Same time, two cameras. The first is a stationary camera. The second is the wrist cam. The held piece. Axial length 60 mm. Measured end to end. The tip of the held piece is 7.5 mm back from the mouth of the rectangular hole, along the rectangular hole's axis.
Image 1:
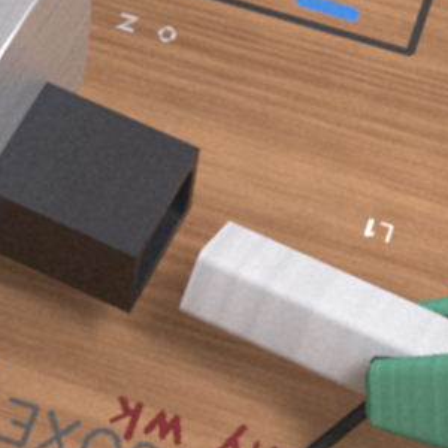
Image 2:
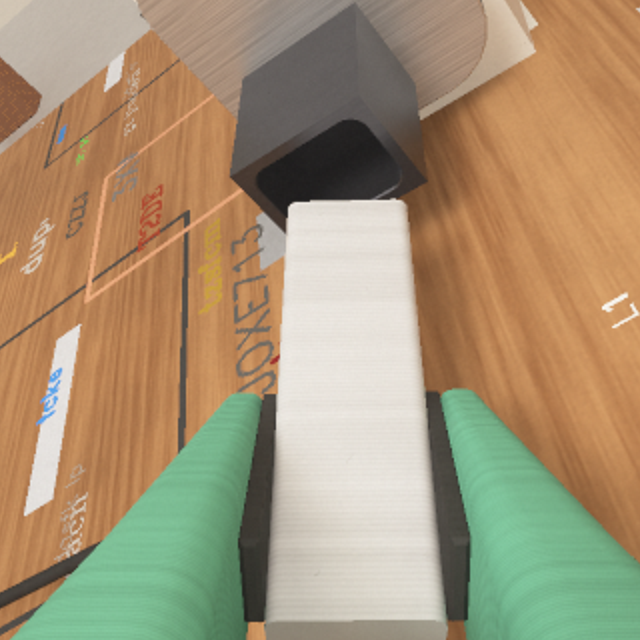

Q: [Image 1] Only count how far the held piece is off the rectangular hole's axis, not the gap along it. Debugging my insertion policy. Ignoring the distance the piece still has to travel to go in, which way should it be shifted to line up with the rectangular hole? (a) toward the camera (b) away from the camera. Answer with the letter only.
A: a
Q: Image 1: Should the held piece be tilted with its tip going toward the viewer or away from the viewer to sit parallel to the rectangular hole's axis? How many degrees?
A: 0°
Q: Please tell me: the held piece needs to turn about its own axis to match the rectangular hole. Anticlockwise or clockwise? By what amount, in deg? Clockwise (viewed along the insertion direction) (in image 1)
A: 34° anticlockwise
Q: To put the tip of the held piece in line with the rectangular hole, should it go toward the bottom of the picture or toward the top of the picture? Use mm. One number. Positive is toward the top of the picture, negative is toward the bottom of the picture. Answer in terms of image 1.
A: 2
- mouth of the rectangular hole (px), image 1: [164, 231]
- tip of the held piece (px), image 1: [204, 265]
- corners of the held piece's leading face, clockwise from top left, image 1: [231, 218], [209, 277], [177, 313], [199, 252]
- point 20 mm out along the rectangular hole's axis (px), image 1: [279, 283]
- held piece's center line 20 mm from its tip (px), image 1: [320, 317]
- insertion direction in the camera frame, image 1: [-0.88, -0.40, 0.26]
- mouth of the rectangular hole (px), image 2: [328, 179]
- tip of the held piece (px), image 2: [347, 232]
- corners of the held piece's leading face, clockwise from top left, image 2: [287, 202], [407, 199], [405, 260], [292, 262]
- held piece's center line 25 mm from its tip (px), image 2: [350, 366]
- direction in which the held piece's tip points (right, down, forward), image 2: [0.01, -0.71, 0.71]
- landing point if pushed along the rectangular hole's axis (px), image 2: [347, 199]
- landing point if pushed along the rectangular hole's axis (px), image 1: [162, 246]
